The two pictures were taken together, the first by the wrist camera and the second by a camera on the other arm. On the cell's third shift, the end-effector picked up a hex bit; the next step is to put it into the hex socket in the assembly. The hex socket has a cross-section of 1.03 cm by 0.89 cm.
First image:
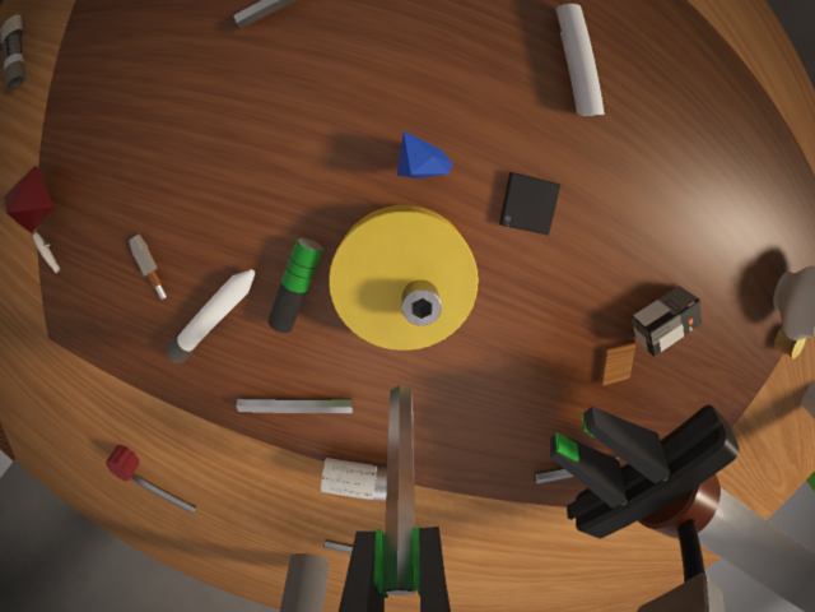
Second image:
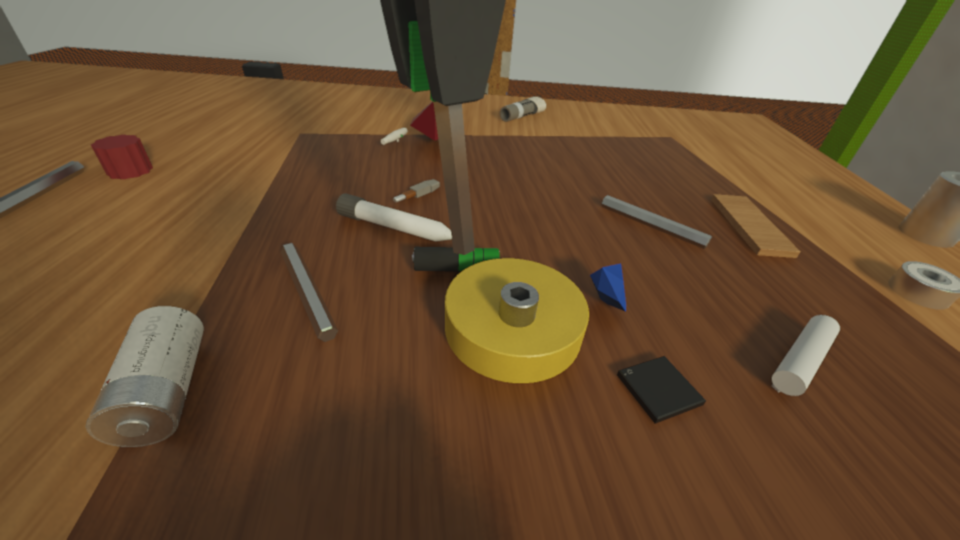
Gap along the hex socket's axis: 26.5 mm
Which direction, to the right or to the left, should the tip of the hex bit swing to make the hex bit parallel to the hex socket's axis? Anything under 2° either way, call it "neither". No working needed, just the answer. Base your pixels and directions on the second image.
Left
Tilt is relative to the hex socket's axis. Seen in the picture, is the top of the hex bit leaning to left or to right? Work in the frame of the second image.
left
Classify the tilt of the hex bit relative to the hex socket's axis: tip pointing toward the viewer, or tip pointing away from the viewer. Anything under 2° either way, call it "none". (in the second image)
Away
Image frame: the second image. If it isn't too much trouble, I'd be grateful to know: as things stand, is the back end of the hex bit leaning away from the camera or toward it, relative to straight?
Toward
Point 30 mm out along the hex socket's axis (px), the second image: (528, 238)
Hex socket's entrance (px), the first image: (422, 308)
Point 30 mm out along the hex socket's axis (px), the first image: (426, 344)
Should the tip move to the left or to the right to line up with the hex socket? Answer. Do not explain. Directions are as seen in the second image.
Right
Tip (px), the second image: (463, 248)
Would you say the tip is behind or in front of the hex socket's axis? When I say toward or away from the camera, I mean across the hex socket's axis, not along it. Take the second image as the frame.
In front
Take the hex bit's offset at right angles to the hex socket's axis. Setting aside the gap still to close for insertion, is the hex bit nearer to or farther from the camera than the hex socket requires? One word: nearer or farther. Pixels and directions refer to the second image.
nearer
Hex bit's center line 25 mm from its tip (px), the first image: (401, 442)
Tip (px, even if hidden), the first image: (401, 392)
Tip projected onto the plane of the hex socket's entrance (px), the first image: (401, 356)
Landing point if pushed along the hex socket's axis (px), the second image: (461, 297)
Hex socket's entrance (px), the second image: (520, 293)
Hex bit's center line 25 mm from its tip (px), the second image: (457, 194)
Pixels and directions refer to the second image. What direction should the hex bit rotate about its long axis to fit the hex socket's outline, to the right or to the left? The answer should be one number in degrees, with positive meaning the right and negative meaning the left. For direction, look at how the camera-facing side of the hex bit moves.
-9.3
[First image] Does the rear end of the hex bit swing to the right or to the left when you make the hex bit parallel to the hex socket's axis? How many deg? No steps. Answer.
0.9° right
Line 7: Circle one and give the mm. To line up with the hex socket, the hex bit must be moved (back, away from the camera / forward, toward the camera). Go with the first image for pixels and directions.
Forward, toward the camera, 24.6 mm
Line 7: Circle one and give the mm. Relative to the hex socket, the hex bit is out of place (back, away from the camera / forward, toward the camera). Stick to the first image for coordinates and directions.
Back, away from the camera, 24.6 mm
